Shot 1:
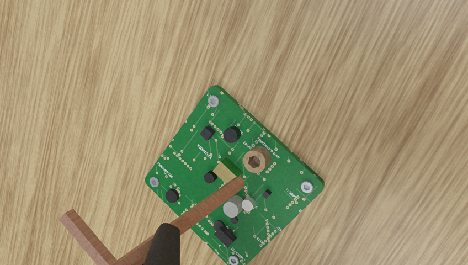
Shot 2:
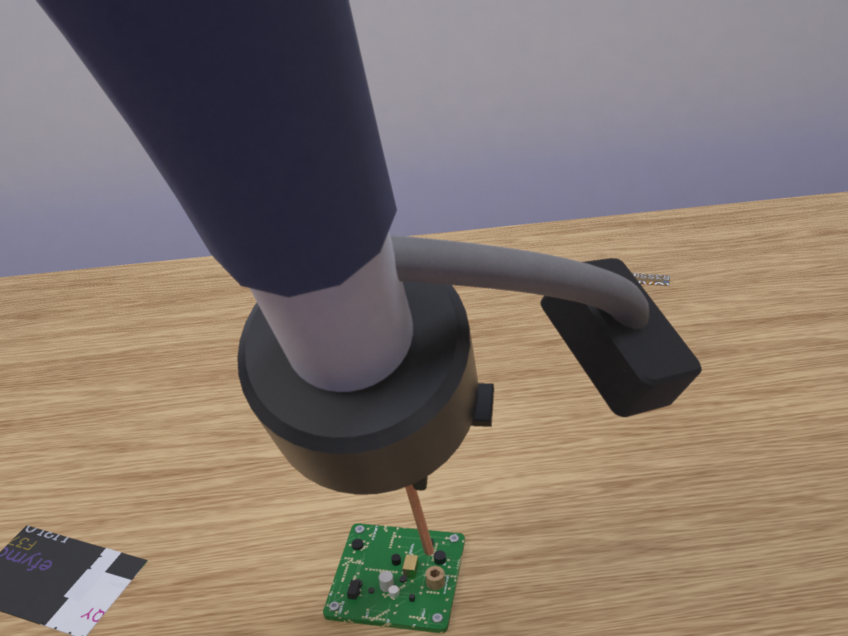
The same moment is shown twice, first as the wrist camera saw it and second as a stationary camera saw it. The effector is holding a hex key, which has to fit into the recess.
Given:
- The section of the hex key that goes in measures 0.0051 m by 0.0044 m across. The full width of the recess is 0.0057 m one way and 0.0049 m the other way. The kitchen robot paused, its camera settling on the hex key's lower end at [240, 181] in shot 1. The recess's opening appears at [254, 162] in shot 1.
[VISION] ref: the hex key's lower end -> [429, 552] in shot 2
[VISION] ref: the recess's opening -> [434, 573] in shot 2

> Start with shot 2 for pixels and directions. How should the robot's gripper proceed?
Tilt the hex key's rear end 9° right and 7° toward the camera, pivoting on its tip. Roll it 2° clockwise, as seen from its rear end. Shift the hex key 2 mm right and 2 mm away from the camera. Then guide it straight in.
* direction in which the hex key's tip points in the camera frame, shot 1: [0.56, -0.30, 0.77]
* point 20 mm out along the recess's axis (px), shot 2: [432, 546]
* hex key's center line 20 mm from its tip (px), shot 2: [420, 521]
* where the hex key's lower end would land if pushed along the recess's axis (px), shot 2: [431, 576]
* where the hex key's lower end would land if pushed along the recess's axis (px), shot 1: [256, 167]
